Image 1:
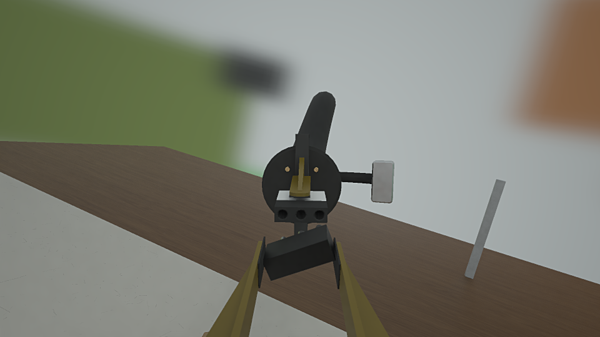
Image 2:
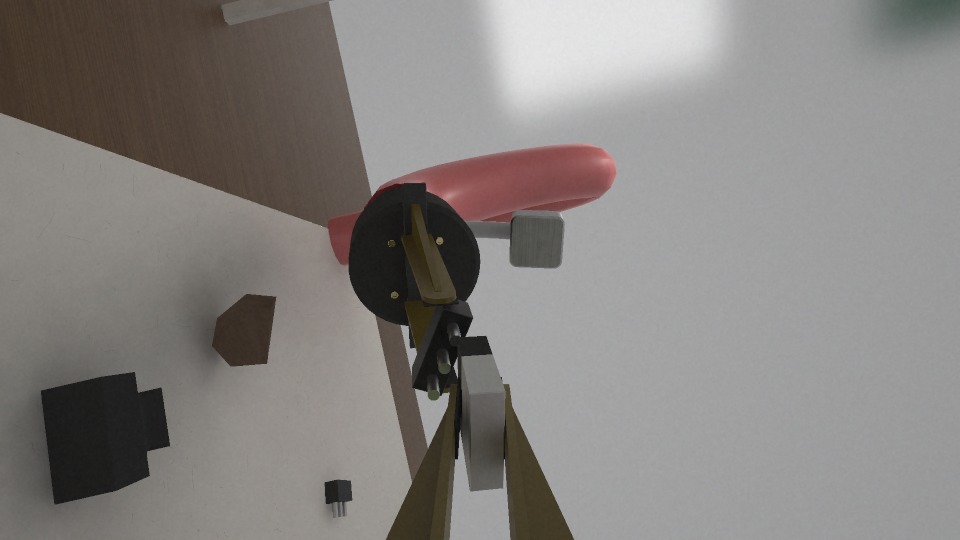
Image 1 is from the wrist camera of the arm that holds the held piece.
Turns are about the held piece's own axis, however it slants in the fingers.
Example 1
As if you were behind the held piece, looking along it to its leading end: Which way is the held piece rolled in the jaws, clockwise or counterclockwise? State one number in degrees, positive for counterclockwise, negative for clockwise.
22
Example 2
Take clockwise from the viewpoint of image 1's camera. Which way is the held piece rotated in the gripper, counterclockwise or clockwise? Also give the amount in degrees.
22° counterclockwise
